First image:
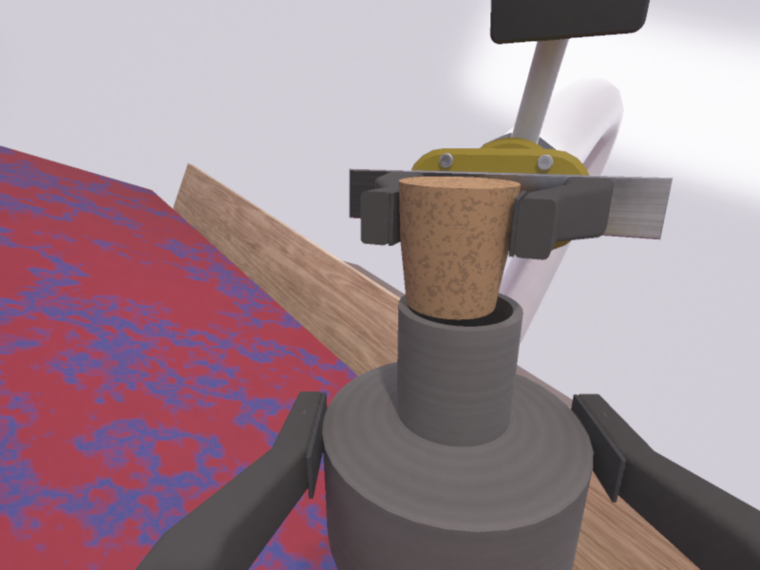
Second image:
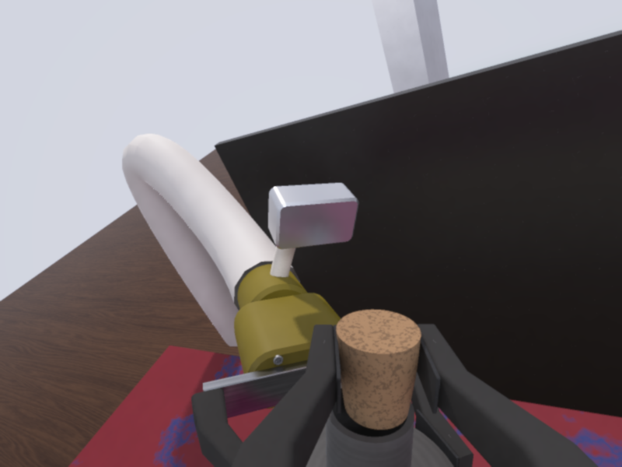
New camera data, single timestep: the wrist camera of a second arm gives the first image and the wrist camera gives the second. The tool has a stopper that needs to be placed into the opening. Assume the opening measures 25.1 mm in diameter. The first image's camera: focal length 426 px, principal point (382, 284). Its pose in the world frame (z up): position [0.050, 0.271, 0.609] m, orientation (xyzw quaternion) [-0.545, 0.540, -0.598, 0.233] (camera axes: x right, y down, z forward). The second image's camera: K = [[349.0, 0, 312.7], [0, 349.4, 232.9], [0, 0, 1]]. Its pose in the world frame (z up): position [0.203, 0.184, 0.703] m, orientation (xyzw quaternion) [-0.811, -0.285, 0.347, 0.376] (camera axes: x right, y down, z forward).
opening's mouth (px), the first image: (459, 305)
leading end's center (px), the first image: (449, 301)
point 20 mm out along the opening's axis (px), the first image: (464, 222)
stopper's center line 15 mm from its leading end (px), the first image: (454, 240)
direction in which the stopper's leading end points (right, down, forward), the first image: [-0.02, 0.94, 0.33]
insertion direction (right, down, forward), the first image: [0.00, 0.95, 0.32]
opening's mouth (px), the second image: (369, 406)
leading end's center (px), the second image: (376, 404)
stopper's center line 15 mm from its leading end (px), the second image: (376, 365)
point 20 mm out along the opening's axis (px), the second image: (370, 354)
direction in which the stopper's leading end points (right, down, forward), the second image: [0.03, 0.96, 0.26]
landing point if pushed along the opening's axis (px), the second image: (376, 405)
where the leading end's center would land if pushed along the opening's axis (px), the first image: (449, 304)
